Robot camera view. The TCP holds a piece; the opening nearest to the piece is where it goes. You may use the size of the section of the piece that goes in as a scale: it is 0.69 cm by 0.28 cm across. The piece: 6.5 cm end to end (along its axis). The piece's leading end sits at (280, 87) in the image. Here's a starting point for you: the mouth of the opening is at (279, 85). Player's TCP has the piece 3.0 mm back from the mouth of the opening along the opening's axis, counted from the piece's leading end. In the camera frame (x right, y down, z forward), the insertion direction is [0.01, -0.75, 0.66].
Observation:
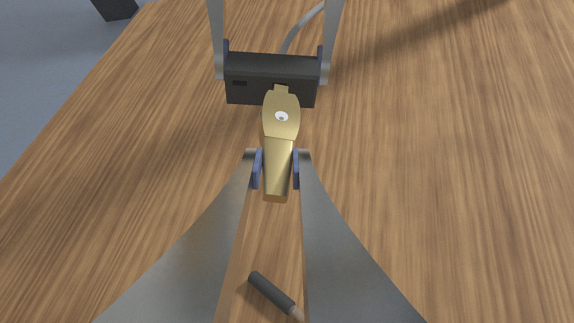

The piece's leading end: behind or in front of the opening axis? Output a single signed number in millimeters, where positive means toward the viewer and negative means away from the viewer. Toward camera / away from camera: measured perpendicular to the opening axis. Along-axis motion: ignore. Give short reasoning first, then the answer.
Leading end at (280, 87), opening at (279, 85)
Gap along the axis ≈ 3.0 mm
Pushed straight in, it lands at (281, 83)
Its miss has a component of 2.4 px toward the viewer
Scale that way ≈ 1.67 px/mm
Offset = 2.4 / 1.67 = 1.4 mm
Answer: 1.4
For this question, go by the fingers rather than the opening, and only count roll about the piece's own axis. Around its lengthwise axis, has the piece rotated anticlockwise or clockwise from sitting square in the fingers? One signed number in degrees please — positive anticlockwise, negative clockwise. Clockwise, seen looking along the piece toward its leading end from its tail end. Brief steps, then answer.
Across its leading end, its midline runs from (274, 85) to (287, 88)
Square in the fingers, that would run from (273, 87) to (287, 87)
So it's rolled about 12° clockwise
Answer: -12
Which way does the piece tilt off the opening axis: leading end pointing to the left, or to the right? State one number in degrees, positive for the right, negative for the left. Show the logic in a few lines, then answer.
Leading end at (280, 87)
50 mm back along its center line: (276, 167)
If it were straight, that would be at (278, 163)
The difference has a component of 1.2 px to the left
At about 2.54 px/mm, that's 1.2 / 2.54 = 0.5 mm
Its tail end leans asin(0.5 / 50) = 1° that way, so its leading end points to the right
Answer: 1
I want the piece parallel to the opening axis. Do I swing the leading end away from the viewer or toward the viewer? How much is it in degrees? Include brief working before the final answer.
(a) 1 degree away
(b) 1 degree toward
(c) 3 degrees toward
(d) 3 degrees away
Leading end at (280, 87)
50 mm back along its center line: (276, 167)
If it were straight, that would be at (278, 163)
The difference has a component of 4.4 px away from the viewer
At about 1.65 px/mm, that's 4.4 / 1.65 = 2.7 mm
Its tail end leans asin(2.7 / 50) = 3° that way, so its leading end points toward the viewer
Answer: d
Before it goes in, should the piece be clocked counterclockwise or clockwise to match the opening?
counterclockwise
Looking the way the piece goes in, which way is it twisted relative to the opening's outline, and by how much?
Clockwise, 9°
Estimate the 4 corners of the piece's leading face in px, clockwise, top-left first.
(274, 83), (288, 86), (287, 90), (273, 88)
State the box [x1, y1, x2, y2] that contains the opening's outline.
[272, 82, 286, 88]
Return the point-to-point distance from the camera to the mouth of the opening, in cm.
16.5 cm
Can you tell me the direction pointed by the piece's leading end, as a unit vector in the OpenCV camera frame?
[0.02, -0.78, 0.62]
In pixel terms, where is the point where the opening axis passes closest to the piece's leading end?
(279, 89)
